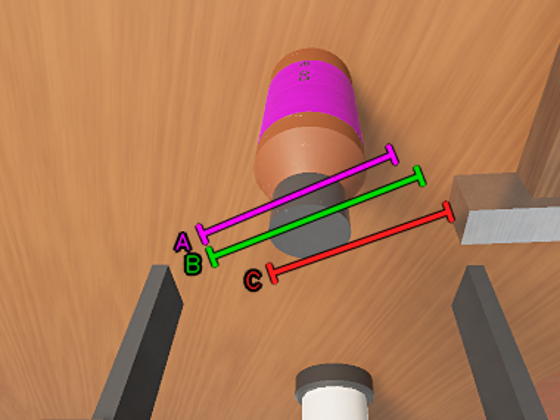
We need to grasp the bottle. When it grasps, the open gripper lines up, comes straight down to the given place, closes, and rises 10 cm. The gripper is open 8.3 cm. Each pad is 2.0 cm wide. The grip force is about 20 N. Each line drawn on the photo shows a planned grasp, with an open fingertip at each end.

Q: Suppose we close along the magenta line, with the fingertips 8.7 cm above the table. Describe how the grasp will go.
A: It's held firmly, and lifts cleanly.
